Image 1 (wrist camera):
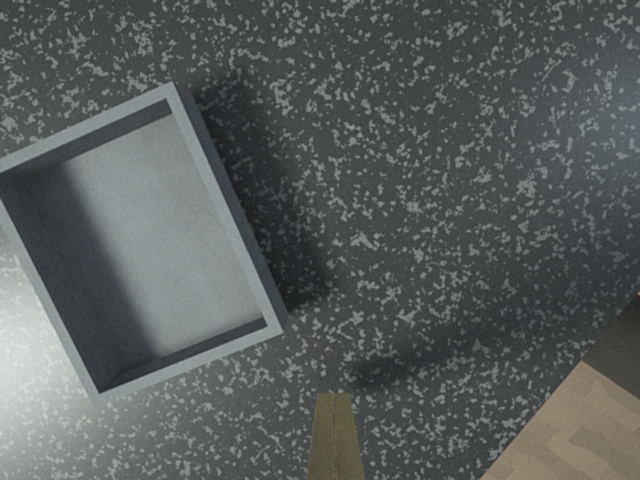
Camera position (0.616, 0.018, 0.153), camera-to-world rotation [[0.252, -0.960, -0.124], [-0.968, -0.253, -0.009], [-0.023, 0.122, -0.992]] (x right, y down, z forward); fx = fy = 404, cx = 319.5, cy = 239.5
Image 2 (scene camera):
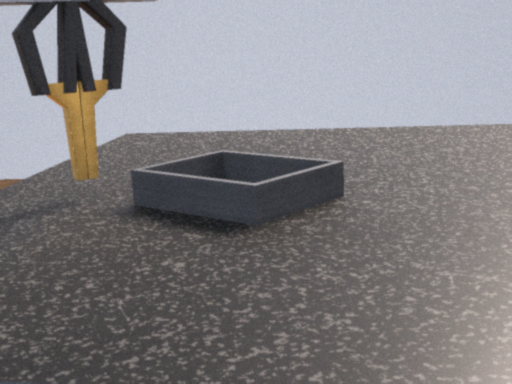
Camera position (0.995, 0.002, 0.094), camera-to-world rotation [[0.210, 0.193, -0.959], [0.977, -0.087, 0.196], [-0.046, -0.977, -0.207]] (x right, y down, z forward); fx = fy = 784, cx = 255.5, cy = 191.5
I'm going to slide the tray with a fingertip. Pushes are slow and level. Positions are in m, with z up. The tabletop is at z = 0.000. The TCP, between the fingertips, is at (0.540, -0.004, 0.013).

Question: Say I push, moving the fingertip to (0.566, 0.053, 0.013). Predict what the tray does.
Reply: It slides along with almost no turn.

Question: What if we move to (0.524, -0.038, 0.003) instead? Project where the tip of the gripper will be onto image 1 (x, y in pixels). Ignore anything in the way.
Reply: (404, 450)
